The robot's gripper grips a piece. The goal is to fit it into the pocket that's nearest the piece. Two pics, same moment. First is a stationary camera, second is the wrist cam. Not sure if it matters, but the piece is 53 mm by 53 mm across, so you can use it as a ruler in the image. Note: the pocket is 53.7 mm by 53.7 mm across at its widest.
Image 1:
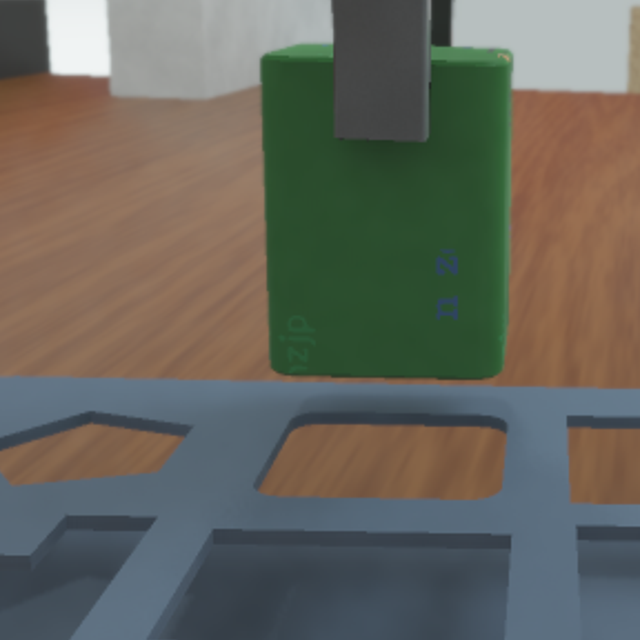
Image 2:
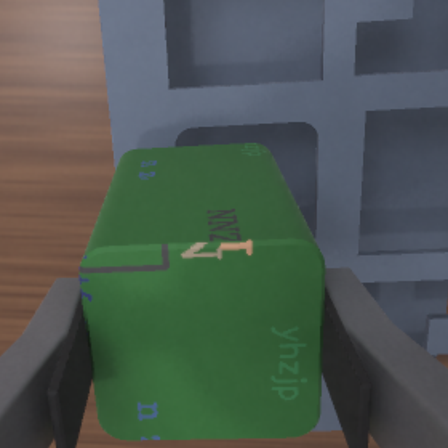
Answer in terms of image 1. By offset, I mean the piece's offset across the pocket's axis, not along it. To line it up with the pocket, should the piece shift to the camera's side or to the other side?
the camera's side
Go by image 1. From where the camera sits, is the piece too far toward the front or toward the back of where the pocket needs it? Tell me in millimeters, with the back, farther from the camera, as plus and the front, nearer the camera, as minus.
+19.5 mm
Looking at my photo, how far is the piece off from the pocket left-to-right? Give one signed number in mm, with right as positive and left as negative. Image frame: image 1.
+1.9 mm
